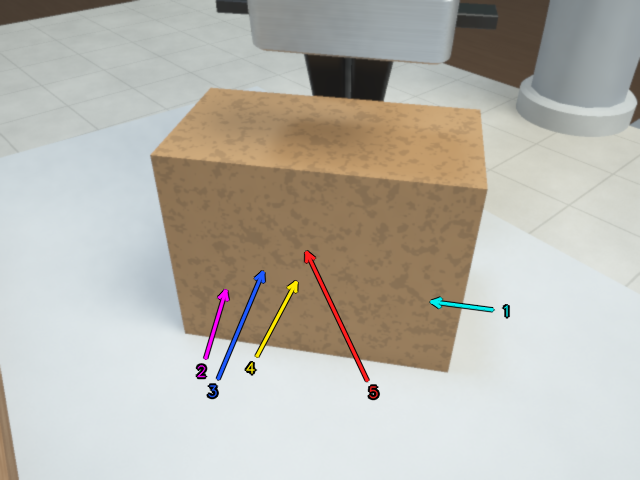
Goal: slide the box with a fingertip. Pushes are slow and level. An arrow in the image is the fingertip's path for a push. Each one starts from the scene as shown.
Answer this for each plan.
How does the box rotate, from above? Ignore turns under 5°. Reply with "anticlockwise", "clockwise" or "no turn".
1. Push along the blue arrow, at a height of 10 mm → clockwise
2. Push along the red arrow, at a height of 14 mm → no turn
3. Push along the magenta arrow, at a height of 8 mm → clockwise
